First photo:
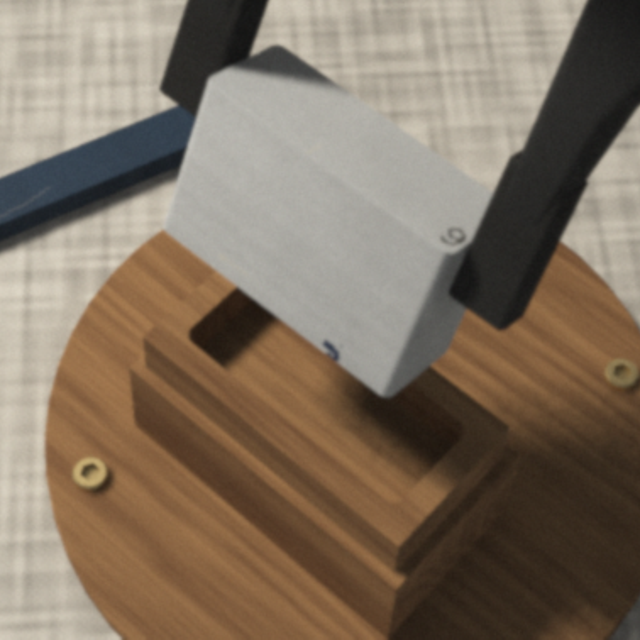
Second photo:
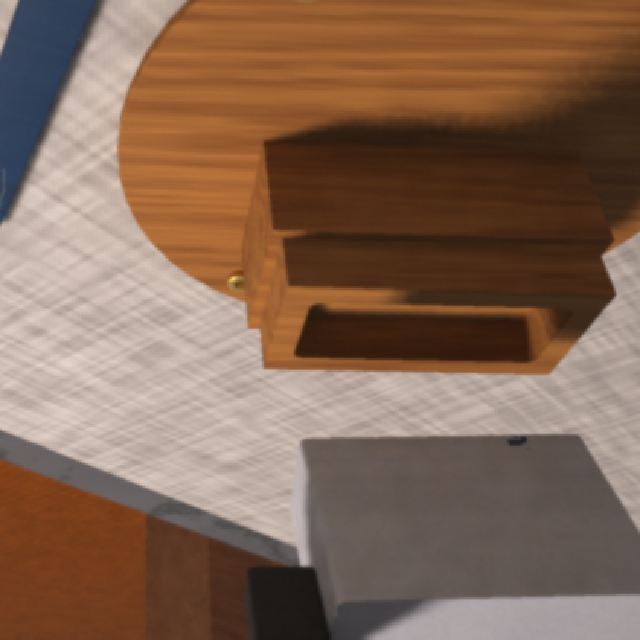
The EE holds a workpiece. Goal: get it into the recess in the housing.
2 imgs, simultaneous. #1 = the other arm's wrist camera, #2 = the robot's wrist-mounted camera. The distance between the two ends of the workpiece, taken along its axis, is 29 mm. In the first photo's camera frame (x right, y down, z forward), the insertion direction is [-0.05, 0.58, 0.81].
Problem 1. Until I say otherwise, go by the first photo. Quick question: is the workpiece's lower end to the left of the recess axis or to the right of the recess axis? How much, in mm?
4.1 mm left
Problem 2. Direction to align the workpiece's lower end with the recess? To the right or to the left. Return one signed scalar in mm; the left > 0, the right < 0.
-4.1
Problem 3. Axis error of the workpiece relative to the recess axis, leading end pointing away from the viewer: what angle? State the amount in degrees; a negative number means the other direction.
-17
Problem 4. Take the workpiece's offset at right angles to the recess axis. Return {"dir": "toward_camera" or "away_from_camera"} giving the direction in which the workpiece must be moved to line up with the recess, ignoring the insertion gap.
{"dir": "toward_camera"}
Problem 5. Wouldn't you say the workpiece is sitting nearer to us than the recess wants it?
No
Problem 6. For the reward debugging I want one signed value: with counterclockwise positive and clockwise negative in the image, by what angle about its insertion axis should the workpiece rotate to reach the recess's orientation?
-2°
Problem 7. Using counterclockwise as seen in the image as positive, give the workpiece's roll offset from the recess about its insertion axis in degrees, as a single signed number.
2
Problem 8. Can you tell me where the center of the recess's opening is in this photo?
(324, 381)
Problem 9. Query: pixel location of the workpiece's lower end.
(304, 287)
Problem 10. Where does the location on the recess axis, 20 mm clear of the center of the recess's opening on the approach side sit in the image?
(329, 317)
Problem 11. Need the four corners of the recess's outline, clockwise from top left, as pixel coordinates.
(183, 335), (259, 265), (469, 428), (395, 507)
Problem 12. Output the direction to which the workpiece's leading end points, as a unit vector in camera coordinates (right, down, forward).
[-0.29, 0.75, 0.59]
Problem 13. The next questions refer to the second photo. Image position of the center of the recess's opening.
(429, 334)
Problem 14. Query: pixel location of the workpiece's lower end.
(432, 475)
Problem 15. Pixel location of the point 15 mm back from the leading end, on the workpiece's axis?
(463, 553)
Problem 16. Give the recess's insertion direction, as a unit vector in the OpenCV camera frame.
[-0.01, -0.79, 0.61]
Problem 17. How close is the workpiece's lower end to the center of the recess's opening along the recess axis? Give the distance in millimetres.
25.6 mm
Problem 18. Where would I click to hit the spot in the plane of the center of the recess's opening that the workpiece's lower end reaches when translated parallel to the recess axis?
(404, 337)
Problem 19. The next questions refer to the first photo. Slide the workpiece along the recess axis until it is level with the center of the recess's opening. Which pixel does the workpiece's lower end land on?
(300, 371)
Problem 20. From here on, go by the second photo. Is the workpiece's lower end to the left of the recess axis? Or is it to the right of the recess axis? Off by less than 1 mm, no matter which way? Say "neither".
left
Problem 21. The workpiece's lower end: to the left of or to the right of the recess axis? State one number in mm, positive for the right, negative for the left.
-4.4
